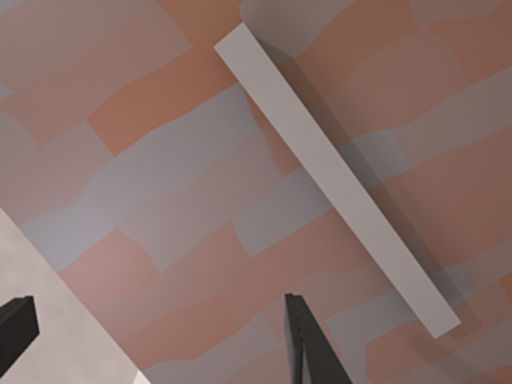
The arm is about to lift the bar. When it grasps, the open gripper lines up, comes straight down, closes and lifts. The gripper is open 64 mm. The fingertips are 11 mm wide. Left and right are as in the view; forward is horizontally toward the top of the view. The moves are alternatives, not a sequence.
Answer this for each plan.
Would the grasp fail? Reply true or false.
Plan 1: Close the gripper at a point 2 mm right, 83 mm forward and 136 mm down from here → true
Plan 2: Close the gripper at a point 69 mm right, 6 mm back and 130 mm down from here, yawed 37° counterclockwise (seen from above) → false
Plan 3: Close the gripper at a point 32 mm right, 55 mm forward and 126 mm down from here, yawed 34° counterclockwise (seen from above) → false
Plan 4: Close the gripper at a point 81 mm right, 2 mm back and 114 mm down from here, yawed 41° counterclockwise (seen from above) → true
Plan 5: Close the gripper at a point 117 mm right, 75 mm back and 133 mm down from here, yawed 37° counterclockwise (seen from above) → false
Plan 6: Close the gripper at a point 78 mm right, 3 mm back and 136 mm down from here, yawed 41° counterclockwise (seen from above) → false
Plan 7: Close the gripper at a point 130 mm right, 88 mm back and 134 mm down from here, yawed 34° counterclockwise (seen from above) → false
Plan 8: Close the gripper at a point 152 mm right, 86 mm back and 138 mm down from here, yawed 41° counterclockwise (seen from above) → false
